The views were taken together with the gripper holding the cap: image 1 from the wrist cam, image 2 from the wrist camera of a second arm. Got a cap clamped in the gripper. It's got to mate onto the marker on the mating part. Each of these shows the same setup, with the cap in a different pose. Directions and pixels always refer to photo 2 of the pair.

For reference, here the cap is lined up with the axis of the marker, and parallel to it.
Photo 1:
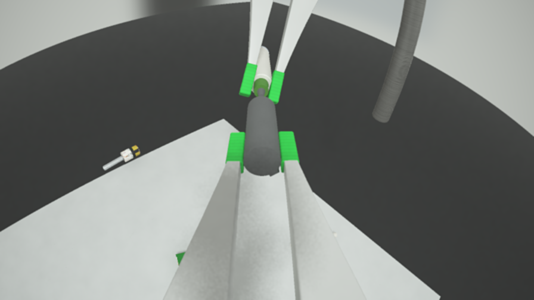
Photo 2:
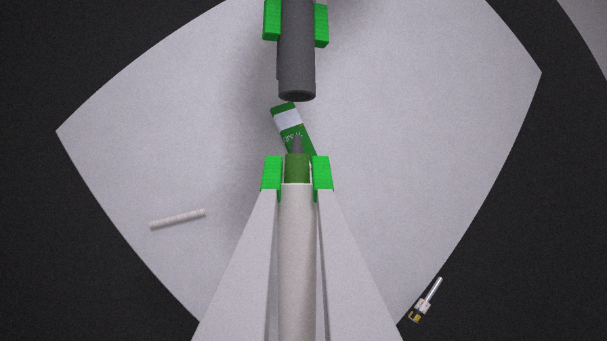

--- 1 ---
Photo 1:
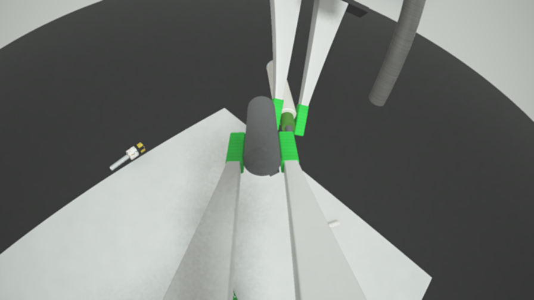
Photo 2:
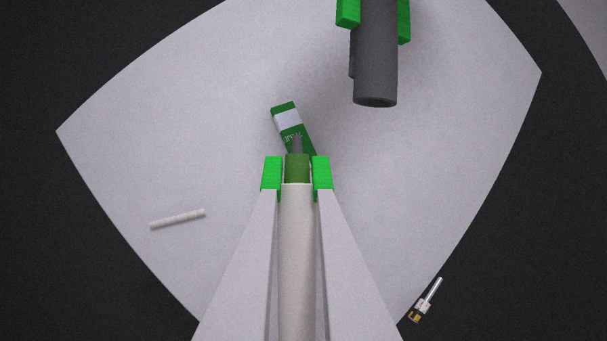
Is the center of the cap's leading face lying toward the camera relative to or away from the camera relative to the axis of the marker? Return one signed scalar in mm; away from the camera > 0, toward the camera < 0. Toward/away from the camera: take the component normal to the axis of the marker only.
-17.6
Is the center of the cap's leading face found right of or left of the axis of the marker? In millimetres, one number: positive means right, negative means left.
30.1
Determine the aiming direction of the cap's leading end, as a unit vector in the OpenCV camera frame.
[-0.09, 1.00, 0.04]

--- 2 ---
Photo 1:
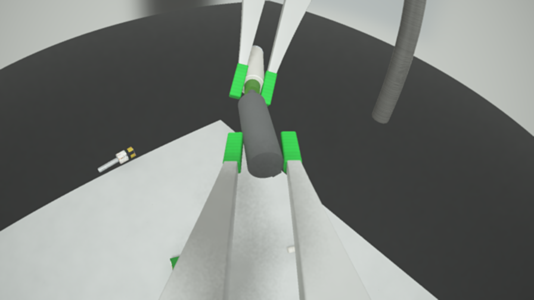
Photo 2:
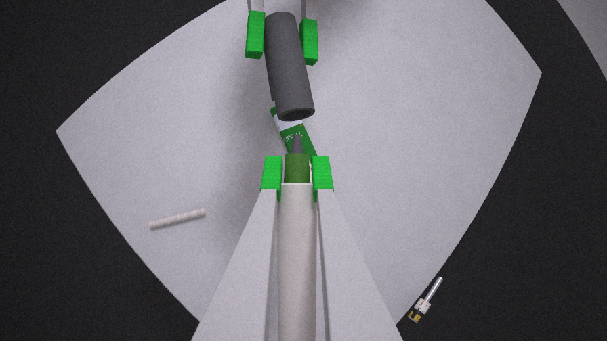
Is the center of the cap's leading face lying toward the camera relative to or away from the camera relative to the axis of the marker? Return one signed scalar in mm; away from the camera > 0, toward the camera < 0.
-0.5
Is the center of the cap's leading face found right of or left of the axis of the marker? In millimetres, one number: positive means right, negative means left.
-0.2
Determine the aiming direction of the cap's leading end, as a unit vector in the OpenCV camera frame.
[0.17, 0.98, -0.13]

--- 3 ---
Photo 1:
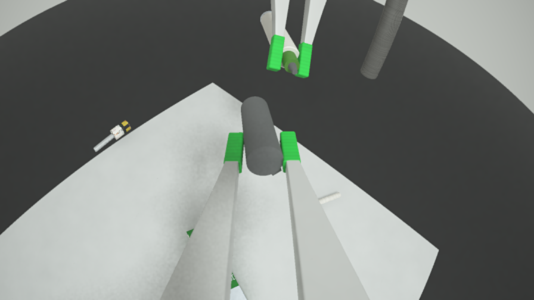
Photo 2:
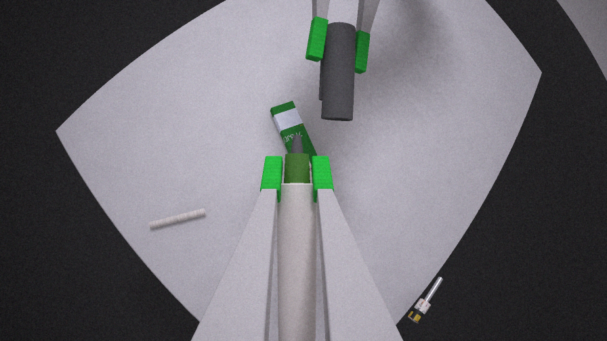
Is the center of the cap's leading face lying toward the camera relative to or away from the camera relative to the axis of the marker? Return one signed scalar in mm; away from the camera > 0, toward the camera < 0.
24.2
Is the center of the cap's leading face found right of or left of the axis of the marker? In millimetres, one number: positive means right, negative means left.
18.2
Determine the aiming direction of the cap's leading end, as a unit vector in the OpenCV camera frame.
[-0.06, 0.99, 0.10]
